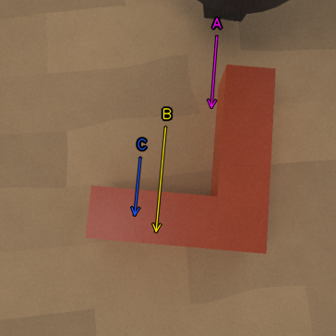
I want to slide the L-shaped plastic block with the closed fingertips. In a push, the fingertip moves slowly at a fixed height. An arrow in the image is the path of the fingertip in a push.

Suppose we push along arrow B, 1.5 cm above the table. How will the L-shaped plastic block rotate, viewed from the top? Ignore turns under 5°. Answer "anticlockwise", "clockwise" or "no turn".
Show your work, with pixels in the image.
The push goes from [165, 127] to [156, 231].
In the image, it goes mostly down.
The center of mass is at [205, 182].
The push's line passes left of the center of mass.
Pushing down, left of the center of mass, turns it counterclockwise.
Answer: anticlockwise
